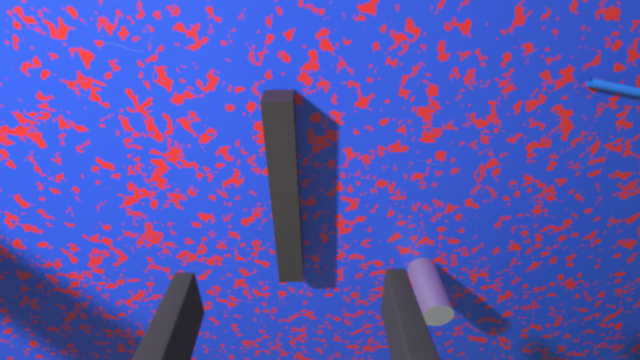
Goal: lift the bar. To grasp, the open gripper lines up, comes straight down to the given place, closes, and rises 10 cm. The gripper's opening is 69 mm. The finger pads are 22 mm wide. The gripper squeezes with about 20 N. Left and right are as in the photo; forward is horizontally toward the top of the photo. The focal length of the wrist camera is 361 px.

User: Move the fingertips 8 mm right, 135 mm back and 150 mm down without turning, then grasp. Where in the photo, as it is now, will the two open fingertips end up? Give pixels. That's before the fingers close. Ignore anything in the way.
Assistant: (276, 264) and (350, 262)

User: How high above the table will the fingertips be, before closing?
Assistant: 8 mm

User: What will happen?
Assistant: It's held firmly, and lifts cleanly.

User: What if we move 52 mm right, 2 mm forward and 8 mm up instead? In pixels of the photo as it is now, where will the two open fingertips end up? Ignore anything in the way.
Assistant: (338, 305) and (530, 300)

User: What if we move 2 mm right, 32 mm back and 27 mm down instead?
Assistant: (229, 293) and (370, 290)

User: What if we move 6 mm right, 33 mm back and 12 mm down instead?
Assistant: (232, 322) and (384, 318)

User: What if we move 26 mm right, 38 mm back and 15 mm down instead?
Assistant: (278, 322) and (424, 319)
